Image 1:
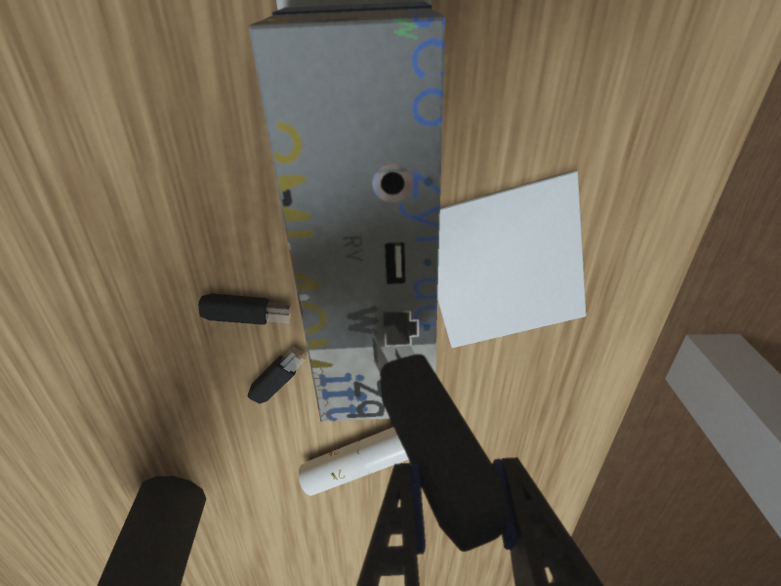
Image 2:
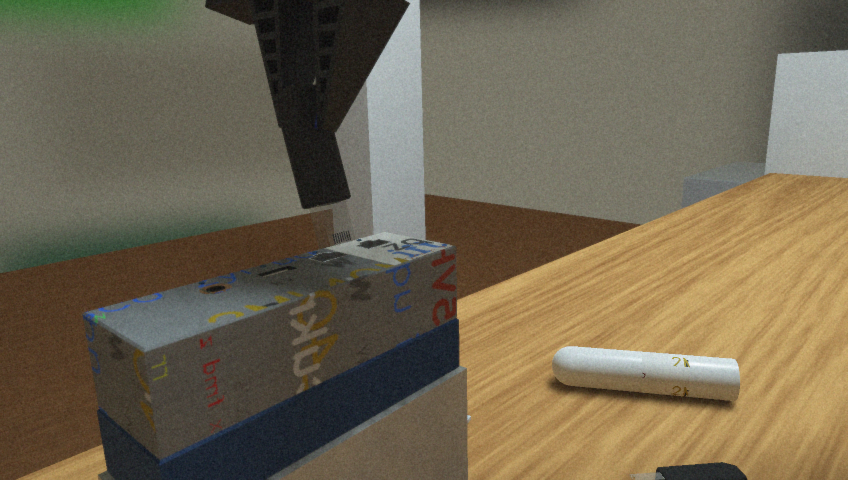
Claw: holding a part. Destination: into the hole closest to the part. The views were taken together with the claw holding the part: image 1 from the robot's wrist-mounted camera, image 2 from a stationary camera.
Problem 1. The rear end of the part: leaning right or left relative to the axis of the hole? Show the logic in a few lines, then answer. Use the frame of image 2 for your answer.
Leading end at (337,244)
50 mm back along its center line: (302,107)
If it were straight, that would be at (328,100)
The difference has a component of 27.5 px left
At about 2.96 px/mm, that's 27.5 / 2.96 = 9.3 mm
Its rear end leans asin(9.3 / 50) = 11° that way, so its leading end points right
Answer: left
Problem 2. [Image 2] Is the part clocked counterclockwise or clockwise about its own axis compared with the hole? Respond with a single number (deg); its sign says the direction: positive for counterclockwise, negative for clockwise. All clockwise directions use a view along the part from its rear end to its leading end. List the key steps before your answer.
Across its leading end, its midline runs from (324,248) to (350,241)
Matched to the hole, that would run from (324,248) to (350,241)
So it's rolled about 0°
Answer: 0
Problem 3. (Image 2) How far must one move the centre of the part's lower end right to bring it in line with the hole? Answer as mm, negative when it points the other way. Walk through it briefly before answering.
Leading end at (337,244), hole at (329,256)
Gap along the axis ≈ 4.9 mm
Pushed straight in, it lands at (338,258)
Its miss has a component of 9.0 px right
Scale that way ≈ 2.83 px/mm
Offset = 9.0 / 2.83 = 3.2 mm
Answer: -3.2
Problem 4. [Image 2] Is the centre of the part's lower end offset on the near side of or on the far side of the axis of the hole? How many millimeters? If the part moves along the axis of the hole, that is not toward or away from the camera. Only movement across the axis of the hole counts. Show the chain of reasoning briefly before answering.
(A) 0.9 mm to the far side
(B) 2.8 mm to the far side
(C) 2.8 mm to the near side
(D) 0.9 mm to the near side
Image 2: leading end at (337,244), hole at (329,256)
Image 1: leading end at (383,342), hole at (397,329)
Let g be the gap along the axis, d the offset away from image 2's camera, and s the offset to the right in image 2
s ≈ 3.2 mm
In image 2 it looks 4.0 mm out along the axis: 0.96 g + 0.27 d = 4.0
In image 1 it looks -4.2 mm across the axis (right is positive): 0.76 d - 0.65 s = -4.2
Solving: g = 5.0 mm, d = -2.8 mm
Answer: C
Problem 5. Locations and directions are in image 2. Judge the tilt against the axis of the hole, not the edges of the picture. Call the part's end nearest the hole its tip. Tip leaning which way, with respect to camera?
Toward the camera.
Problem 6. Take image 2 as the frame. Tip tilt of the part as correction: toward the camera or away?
As correction, the tip should be tilted 15° away from the camera.
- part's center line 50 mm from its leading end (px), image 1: (466,498)
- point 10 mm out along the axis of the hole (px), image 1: (399,352)
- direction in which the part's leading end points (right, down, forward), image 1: [-0.34, -0.53, 0.77]
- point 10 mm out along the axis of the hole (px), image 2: (327,229)
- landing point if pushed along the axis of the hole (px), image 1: (383,331)
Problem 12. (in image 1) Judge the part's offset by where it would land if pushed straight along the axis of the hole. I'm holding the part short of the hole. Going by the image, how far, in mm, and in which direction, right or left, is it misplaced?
4.2 mm, left
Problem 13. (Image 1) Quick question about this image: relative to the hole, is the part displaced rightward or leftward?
It's displaced leftward.
